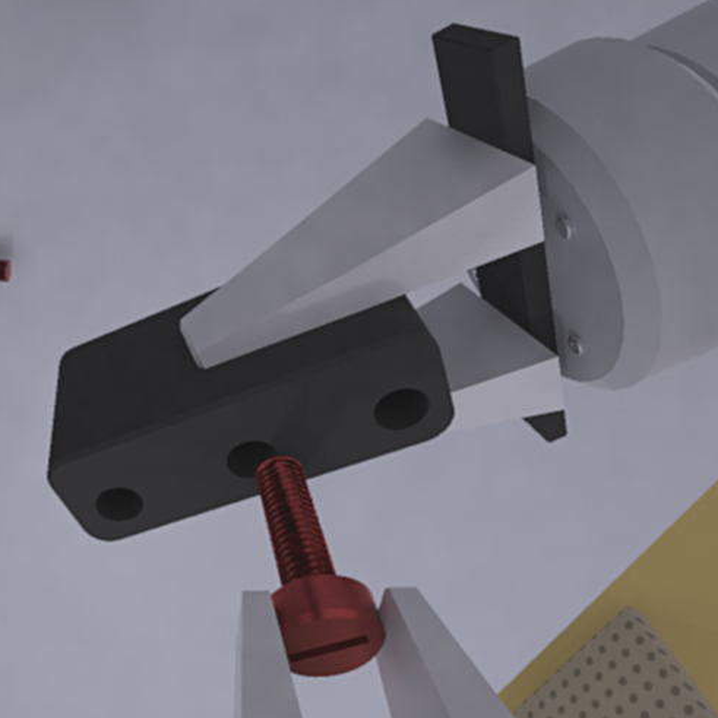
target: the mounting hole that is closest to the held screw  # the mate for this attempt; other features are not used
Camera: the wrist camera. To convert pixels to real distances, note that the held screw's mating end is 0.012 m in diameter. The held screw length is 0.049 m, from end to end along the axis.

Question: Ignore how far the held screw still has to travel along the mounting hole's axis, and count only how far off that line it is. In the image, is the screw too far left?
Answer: No

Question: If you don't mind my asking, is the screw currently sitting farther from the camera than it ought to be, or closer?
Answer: farther

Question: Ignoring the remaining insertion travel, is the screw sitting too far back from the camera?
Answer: Yes.
